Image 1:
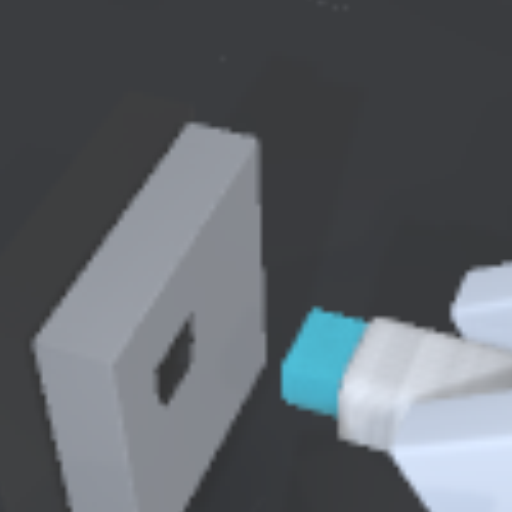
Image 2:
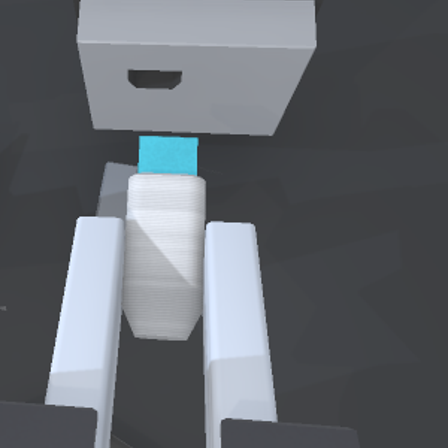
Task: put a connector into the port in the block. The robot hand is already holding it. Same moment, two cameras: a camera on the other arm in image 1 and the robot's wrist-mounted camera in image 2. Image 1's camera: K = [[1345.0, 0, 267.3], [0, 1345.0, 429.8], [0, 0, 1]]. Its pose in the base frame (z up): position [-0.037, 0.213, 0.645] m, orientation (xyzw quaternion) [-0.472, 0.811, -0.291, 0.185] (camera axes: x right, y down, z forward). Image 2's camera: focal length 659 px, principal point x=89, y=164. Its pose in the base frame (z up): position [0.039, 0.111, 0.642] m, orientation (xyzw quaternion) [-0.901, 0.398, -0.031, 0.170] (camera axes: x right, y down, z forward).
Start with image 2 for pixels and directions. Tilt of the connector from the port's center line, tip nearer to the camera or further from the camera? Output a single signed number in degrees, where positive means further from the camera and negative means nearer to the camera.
0
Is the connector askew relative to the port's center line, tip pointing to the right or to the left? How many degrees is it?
0°
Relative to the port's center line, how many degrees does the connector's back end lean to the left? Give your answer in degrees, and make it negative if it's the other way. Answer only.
0
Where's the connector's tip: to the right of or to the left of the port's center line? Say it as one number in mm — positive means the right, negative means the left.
4.0
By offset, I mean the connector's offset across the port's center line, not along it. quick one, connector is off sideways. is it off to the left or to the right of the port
to the right
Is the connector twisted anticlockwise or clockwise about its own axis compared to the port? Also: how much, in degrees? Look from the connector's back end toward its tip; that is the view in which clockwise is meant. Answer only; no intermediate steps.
1° anticlockwise
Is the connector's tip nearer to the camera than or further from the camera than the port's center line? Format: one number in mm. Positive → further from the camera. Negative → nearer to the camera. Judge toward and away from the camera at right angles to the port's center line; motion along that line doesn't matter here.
-4.0
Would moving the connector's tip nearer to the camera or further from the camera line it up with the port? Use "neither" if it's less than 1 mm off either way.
Further
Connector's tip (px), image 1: x=296, y=360
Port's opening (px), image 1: x=175, y=364
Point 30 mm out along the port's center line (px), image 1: x=357, y=416
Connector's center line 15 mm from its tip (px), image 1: x=391, y=386
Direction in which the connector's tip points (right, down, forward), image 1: [-0.93, -0.27, 0.26]
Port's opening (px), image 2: x=154, y=79
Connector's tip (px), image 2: x=168, y=144
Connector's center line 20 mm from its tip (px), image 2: x=165, y=226
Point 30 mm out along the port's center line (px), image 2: x=149, y=194
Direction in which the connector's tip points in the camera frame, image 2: [0.08, -0.94, 0.33]
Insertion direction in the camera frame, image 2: [0.07, -0.94, 0.33]
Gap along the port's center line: 18.7 mm
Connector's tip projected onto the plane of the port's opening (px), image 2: x=171, y=72
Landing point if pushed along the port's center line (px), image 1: x=184, y=329
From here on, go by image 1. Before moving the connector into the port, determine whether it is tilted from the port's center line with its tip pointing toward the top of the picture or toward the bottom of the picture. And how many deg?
0°
